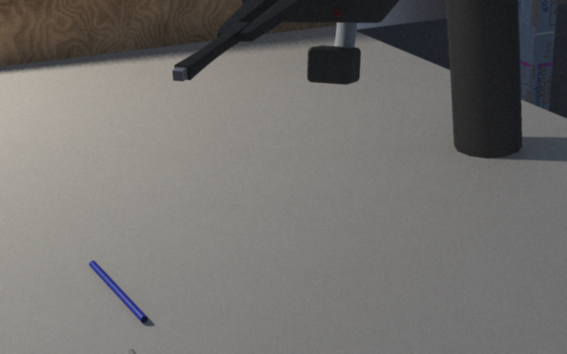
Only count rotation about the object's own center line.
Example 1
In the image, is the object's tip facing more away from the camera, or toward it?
toward
